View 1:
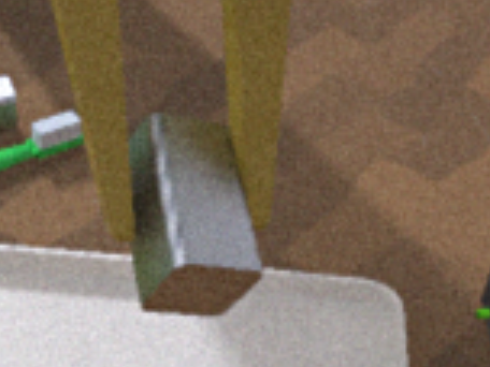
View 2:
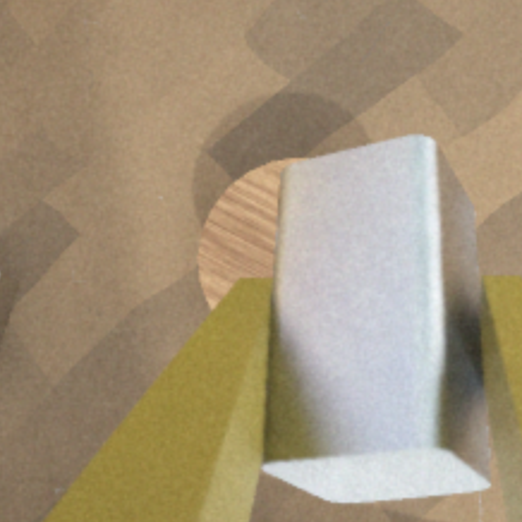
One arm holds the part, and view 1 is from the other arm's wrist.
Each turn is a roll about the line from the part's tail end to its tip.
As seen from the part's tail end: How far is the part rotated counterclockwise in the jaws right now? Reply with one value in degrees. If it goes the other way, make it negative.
21
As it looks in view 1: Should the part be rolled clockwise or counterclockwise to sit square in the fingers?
counterclockwise
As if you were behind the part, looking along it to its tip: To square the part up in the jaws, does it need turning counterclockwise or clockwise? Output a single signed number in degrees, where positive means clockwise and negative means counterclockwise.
21
